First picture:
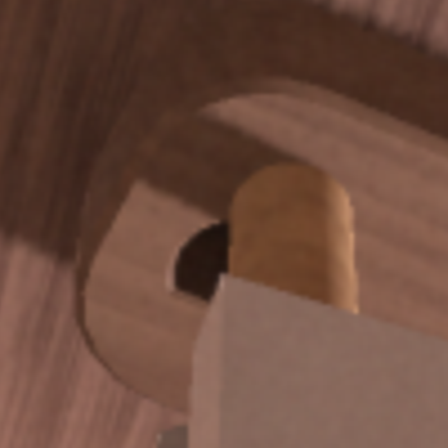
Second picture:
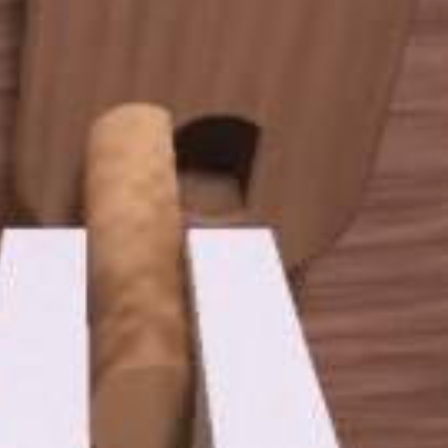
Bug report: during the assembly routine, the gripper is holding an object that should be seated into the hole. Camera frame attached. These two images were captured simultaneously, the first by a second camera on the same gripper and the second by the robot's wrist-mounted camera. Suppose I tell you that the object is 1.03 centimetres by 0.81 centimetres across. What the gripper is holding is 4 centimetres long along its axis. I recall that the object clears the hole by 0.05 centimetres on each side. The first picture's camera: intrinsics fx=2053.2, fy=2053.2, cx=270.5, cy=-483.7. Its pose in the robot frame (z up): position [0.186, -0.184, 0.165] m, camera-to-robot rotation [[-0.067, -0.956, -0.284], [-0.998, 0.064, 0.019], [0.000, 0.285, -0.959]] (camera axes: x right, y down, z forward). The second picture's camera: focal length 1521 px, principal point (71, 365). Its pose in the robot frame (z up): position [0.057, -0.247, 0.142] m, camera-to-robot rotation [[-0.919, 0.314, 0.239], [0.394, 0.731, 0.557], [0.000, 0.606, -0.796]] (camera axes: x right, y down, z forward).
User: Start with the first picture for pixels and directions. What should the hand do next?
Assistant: Twist the object 6 degrees clockwise, as seen from its tail end. Move the object 4.6 mm to the left and 6.7 mm away from the viewer. Then slide it straight in.
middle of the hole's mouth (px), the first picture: (237, 280)
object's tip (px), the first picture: (291, 215)
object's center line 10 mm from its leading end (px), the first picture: (292, 291)
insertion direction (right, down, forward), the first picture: [0.00, -0.28, 0.96]
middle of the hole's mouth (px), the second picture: (216, 171)
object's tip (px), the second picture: (136, 152)
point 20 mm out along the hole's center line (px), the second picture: (234, 288)
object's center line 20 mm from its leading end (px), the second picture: (144, 268)
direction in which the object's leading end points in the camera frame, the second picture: [0.00, -0.61, 0.80]
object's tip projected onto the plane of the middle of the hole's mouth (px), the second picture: (136, 151)
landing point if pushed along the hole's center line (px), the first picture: (291, 214)
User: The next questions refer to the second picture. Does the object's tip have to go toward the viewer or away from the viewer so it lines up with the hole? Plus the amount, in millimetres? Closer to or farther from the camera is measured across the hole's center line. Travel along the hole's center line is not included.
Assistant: 3.2 mm away
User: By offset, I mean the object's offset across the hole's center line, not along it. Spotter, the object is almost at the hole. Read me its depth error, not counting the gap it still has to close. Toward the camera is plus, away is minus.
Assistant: +3.2 mm
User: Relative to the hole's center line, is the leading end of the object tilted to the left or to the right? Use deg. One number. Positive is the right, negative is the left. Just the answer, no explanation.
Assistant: 0
